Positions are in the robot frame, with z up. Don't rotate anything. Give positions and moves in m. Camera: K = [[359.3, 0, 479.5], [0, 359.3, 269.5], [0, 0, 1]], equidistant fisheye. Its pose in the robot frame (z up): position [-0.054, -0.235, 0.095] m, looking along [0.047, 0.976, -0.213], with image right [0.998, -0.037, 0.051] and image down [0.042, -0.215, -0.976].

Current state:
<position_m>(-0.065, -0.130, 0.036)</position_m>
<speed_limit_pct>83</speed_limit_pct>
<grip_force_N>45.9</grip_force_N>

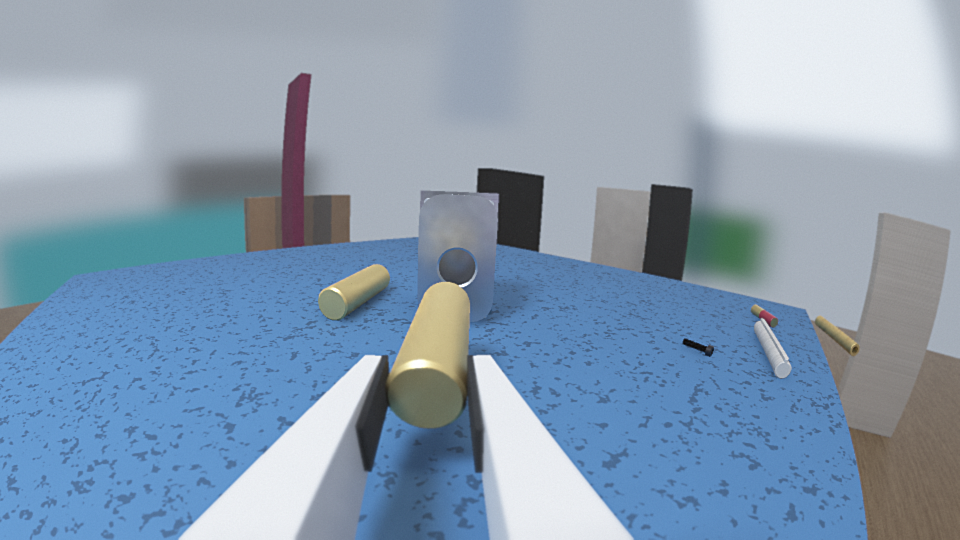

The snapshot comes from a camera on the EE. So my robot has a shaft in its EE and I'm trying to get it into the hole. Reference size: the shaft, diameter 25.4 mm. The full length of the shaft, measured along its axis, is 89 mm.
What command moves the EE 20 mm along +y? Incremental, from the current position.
(0.000, 0.020, 0.000)

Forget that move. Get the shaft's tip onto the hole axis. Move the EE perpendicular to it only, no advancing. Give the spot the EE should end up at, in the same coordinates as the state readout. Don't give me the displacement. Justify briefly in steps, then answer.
Now at (-0.065, -0.130, 0.036)
Move by (0.005, 0.000, 0.007)
x: -0.065 + 0.005 = -0.060
y: -0.130 + 0.000 = -0.130
z: 0.036 + 0.007 = 0.043
So: (-0.060, -0.130, 0.043)
